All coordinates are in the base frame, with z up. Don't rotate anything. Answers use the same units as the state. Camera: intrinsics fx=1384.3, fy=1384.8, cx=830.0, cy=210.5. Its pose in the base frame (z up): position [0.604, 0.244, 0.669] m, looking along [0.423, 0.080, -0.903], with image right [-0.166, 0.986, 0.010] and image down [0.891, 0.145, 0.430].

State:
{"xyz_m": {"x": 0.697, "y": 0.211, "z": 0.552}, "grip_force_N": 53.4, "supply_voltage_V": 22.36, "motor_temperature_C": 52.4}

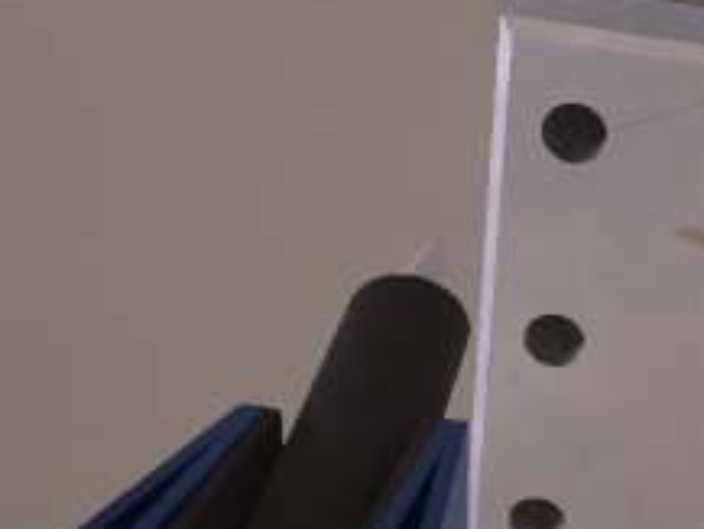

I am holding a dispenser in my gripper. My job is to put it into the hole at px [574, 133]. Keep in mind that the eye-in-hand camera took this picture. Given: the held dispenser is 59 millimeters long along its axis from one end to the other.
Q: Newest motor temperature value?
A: 52.4 C
